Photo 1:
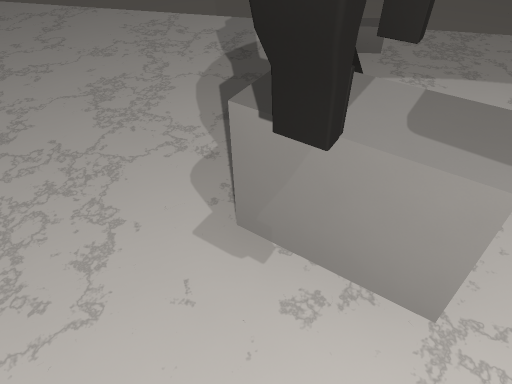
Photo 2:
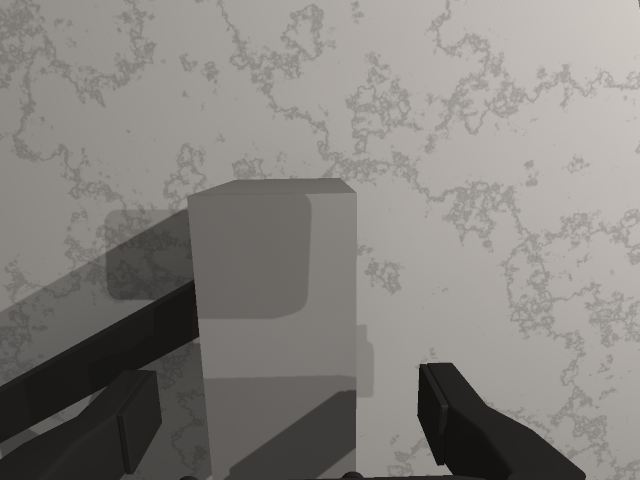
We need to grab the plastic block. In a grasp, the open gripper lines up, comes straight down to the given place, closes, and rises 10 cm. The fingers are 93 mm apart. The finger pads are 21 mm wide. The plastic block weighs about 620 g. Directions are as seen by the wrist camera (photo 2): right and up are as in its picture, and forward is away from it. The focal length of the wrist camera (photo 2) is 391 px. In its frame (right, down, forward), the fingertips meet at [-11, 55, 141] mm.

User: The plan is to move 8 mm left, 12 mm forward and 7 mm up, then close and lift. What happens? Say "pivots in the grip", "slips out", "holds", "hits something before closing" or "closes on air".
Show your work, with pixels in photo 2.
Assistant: Open fingertips: [152, 367] and [390, 361]
Their height above the table: 93 mm
Way in: clear.
Between the pads: nothing. They close 3 mm short of it.
Answer: closes on air

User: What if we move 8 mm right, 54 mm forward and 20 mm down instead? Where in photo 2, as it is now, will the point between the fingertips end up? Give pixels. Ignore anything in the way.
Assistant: [314, 390]

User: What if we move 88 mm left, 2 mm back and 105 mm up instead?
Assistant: [41, 99]

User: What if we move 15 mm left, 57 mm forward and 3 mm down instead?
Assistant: [267, 355]

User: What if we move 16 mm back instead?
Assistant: [285, 412]
